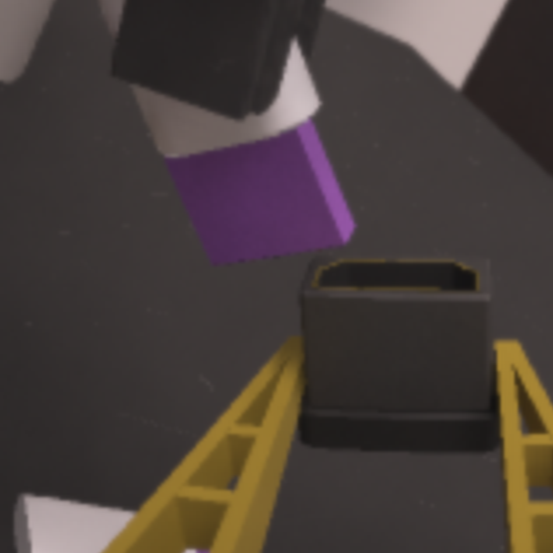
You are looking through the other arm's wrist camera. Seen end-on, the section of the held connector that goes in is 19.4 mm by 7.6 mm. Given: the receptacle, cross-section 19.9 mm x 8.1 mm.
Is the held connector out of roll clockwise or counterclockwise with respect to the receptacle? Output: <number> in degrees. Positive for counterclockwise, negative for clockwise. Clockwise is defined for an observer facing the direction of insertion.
-10
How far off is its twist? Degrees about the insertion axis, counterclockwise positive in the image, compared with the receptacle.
-10
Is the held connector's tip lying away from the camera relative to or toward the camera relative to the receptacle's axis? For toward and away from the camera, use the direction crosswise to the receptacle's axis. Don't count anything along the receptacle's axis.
Away
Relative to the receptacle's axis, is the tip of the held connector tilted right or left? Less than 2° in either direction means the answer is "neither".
Right
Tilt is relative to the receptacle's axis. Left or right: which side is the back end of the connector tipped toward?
Left
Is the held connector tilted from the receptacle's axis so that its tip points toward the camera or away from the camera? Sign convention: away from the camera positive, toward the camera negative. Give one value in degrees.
1
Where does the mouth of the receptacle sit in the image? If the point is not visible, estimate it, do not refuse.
(397, 275)
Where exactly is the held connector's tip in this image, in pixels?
(286, 242)
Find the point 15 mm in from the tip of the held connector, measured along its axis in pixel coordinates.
(242, 140)
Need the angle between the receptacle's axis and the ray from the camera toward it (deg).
64°
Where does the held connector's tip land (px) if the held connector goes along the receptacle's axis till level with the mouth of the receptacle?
(288, 268)
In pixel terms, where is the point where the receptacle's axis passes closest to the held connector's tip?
(397, 249)
